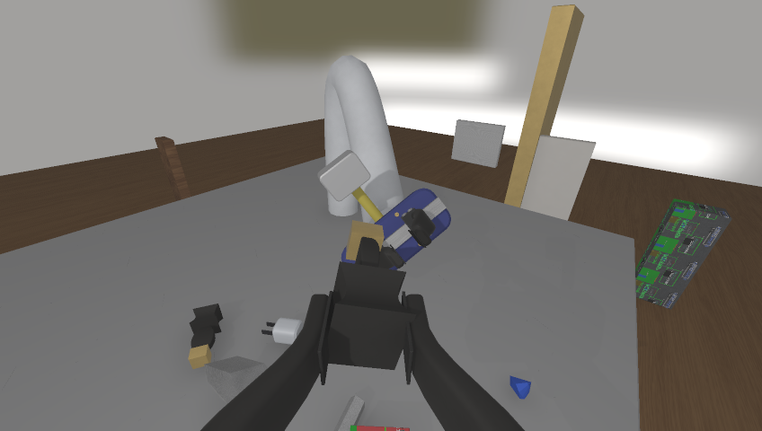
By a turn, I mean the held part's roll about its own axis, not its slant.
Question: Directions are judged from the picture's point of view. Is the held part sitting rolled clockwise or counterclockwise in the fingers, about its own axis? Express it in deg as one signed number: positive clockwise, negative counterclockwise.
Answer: 13
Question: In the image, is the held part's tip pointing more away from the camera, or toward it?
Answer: away
